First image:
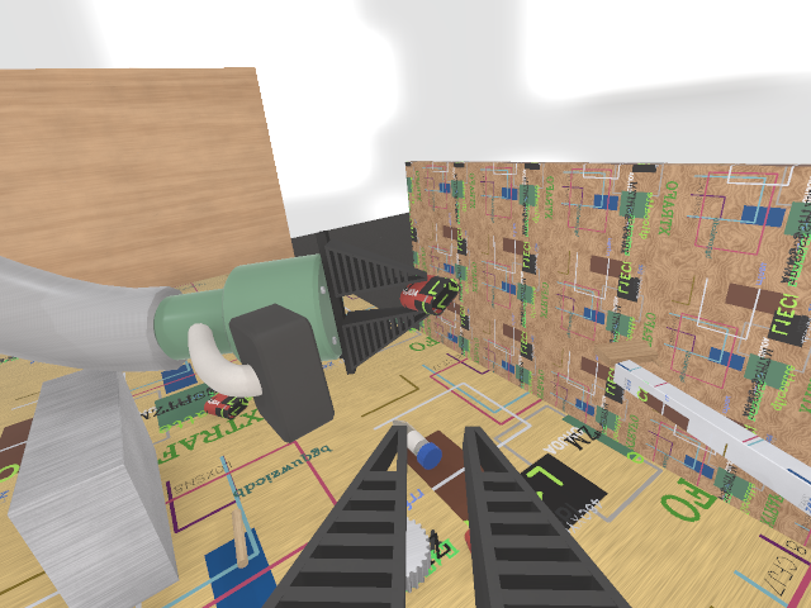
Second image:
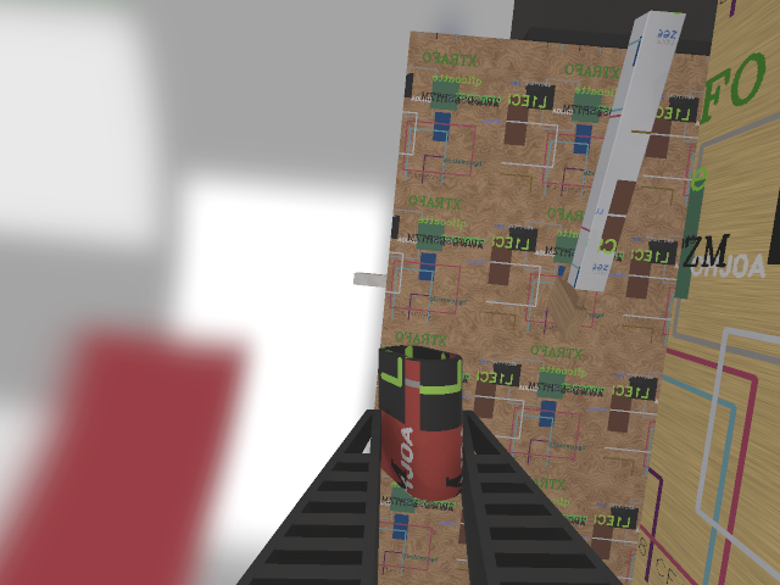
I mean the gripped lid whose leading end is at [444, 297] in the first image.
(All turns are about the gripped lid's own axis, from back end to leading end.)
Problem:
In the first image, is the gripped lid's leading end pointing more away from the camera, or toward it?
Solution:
toward
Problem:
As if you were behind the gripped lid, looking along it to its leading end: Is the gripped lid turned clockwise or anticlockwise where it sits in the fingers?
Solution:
clockwise
